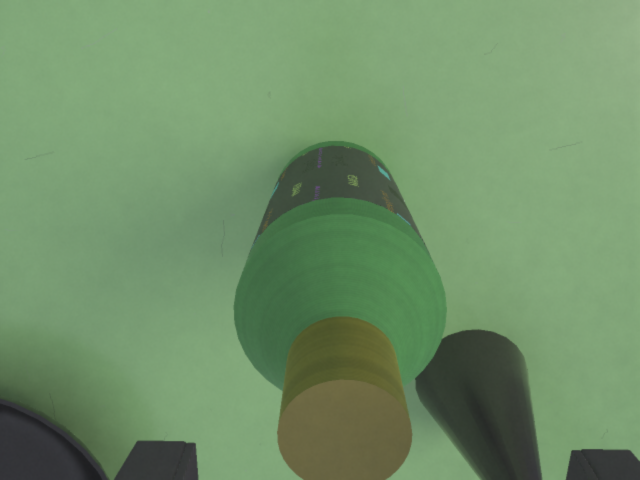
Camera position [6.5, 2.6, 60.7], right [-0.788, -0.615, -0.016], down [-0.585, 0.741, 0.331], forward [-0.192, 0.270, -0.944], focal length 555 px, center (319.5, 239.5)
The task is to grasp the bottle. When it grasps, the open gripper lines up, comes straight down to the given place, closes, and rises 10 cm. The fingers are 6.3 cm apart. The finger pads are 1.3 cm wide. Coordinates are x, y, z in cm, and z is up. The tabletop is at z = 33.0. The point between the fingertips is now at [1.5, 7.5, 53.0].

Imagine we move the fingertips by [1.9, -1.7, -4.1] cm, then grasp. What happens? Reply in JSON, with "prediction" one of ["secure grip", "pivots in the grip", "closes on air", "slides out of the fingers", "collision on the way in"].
{"prediction": "closes on air"}
